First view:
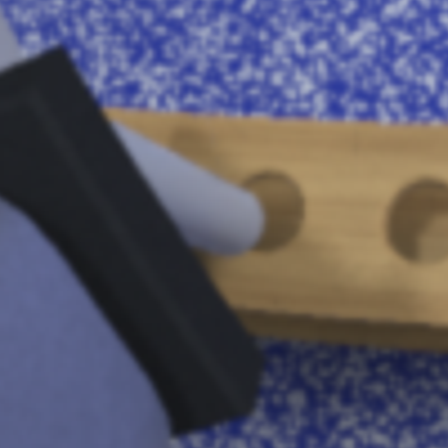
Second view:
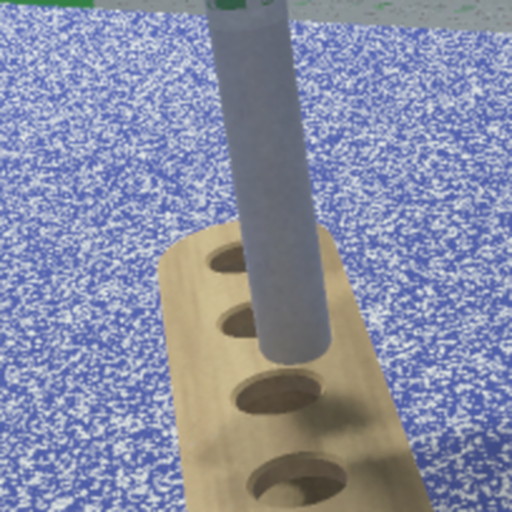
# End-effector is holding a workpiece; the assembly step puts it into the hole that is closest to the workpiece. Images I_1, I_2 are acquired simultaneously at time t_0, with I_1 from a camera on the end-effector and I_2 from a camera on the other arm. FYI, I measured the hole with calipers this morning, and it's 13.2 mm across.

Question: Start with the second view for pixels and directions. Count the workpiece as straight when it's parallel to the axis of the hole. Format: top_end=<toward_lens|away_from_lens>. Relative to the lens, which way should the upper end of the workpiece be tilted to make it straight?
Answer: top_end=away_from_lens
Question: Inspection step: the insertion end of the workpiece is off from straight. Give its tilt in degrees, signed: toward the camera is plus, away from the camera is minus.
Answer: -2°
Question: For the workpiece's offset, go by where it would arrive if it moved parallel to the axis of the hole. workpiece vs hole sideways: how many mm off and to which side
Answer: 3.8 mm, right
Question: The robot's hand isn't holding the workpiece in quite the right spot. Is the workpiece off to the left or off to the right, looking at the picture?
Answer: It's off to the right.
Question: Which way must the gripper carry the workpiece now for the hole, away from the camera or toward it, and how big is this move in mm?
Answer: Away from the camera, 1.2 mm.
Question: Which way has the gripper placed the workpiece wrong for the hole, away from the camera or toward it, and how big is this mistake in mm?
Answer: Toward the camera, 1.2 mm.
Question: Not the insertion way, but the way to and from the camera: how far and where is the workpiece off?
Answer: 1.2 mm too close to the camera
